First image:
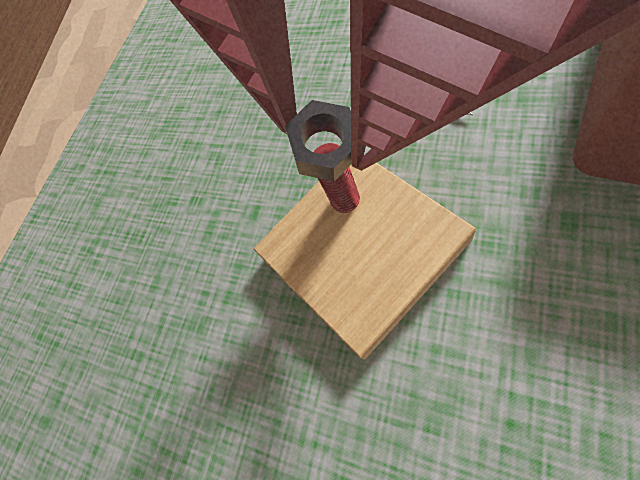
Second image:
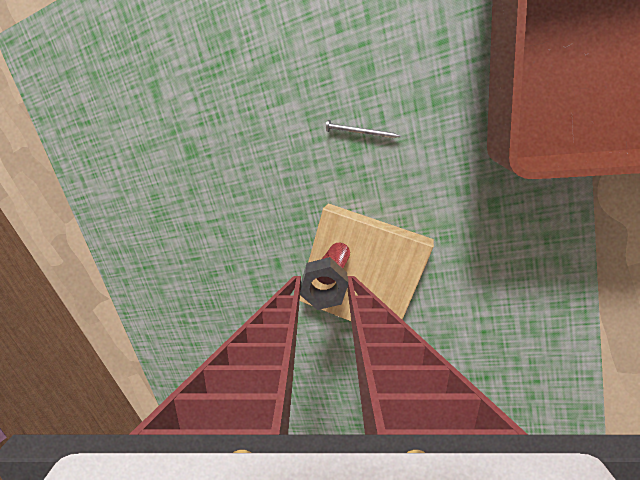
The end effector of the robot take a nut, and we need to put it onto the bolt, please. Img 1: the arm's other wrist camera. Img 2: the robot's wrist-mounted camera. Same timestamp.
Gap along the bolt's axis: 4.2 mm
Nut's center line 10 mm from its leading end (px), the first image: [322, 133]
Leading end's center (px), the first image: [324, 149]
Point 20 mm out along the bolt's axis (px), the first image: [308, 114]
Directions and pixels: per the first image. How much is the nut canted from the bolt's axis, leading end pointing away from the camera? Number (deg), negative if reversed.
14
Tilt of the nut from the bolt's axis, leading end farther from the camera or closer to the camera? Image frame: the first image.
Farther
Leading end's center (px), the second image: [323, 277]
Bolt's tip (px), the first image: [327, 157]
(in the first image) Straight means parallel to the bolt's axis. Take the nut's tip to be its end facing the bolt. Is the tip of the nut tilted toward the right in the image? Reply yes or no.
no
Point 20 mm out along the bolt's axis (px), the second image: [313, 293]
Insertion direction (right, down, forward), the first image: [0.27, 0.36, 0.89]
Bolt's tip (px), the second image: [325, 273]
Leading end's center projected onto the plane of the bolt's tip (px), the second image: [326, 274]
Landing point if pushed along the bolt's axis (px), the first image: [327, 157]
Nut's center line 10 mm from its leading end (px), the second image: [323, 288]
